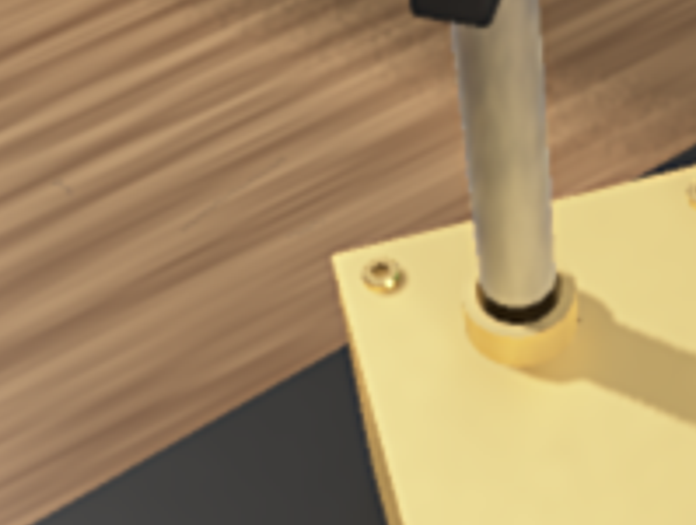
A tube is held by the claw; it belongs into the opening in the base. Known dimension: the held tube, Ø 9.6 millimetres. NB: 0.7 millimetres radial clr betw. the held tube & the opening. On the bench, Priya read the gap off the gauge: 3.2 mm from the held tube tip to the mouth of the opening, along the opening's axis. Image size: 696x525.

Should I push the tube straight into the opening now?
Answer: Yes. It's lined up and straight, so push it straight in.
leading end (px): (517, 274)
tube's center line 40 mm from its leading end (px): (498, 60)
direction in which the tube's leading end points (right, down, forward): [0.04, 0.63, 0.77]
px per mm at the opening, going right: 8.0
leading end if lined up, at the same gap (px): (517, 274)
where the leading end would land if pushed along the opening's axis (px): (518, 289)
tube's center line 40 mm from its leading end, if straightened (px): (499, 57)
